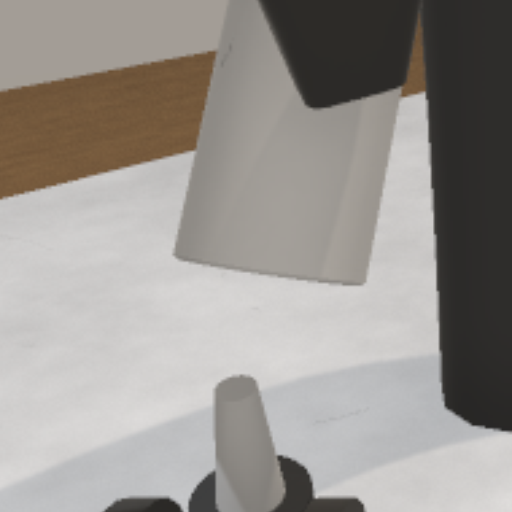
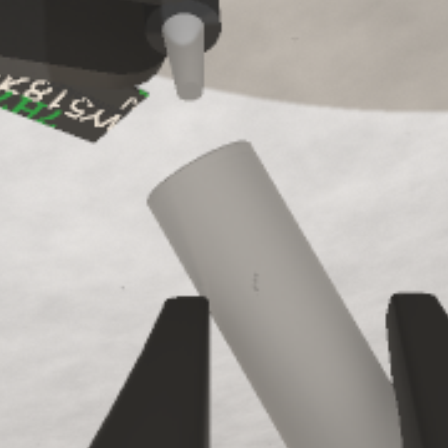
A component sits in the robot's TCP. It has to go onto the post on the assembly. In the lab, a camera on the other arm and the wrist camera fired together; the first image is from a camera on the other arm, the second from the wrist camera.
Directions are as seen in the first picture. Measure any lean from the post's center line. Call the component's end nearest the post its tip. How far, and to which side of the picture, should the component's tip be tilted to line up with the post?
18.6° to the right
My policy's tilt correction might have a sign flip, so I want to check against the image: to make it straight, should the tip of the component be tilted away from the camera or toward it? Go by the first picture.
The tip should be tilted away from the camera.
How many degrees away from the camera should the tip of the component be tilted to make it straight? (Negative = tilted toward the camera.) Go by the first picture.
28.5°
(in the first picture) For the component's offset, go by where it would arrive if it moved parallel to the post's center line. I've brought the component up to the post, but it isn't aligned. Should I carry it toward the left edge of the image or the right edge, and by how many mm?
The left edge, 4 mm
